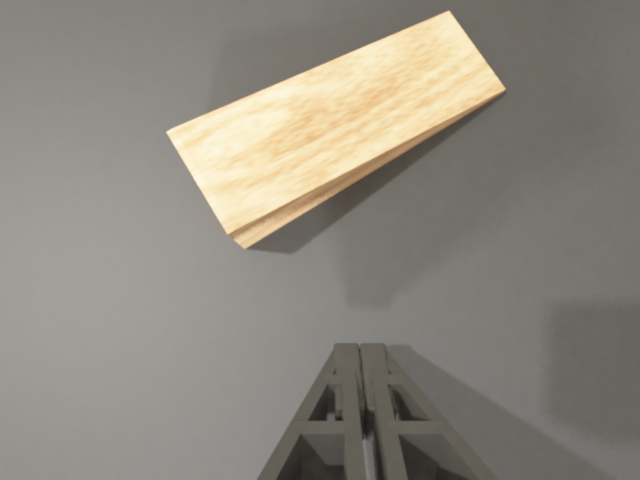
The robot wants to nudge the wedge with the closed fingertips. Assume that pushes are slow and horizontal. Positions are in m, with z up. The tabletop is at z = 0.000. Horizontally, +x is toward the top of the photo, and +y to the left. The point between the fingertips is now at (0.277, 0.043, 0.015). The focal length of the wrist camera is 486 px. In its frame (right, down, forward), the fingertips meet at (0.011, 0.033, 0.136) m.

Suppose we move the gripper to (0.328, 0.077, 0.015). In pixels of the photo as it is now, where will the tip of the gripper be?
(243, 182)

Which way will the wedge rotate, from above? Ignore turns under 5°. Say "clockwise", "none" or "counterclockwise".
clockwise

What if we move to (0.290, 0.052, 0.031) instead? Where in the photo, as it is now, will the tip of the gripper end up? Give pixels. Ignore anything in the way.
(327, 309)

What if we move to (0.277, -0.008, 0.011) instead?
(538, 357)

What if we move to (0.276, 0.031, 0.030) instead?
(414, 367)

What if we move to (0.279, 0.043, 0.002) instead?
(355, 349)

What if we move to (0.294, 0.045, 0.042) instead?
(359, 292)
